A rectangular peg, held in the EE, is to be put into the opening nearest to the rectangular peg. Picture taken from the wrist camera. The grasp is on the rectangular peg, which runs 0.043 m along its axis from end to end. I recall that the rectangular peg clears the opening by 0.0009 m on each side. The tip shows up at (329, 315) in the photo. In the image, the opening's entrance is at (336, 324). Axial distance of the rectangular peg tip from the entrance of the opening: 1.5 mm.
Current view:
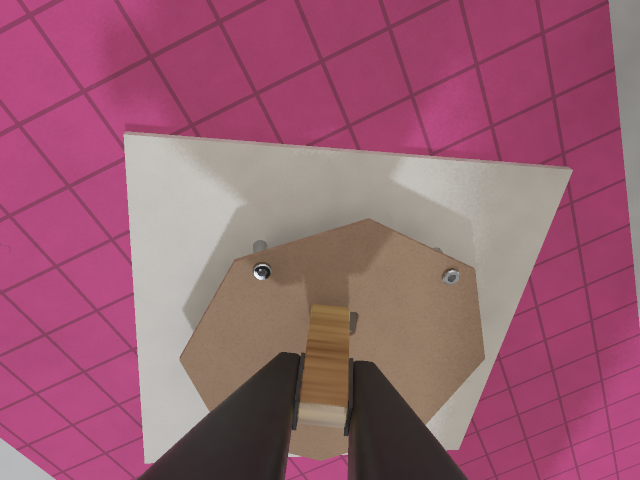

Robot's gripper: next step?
Swing the rectangular peg's tail end 11.6° right and 4.0° to the far side, pivoting on its tip. Turn it 2.7° clockwise, as seen from its tail end. Move the rectangular peg 0.0014 m right and 0.0059 m to the far side. Then guide it straight in.
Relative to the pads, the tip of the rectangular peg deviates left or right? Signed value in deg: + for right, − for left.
0.0
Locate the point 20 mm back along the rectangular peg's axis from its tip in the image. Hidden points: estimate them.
(326, 355)
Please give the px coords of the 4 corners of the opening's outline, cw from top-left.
(317, 312), (359, 312), (354, 335), (313, 335)
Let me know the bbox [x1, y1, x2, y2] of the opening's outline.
[313, 312, 359, 335]
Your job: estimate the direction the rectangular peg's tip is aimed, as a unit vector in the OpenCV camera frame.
[0.07, -0.48, 0.87]
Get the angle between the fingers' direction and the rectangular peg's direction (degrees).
0.0
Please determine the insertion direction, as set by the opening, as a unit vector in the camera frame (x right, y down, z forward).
[-0.15, -0.50, 0.85]
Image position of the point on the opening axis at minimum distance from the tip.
(337, 326)
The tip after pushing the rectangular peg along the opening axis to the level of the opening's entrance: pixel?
(329, 312)
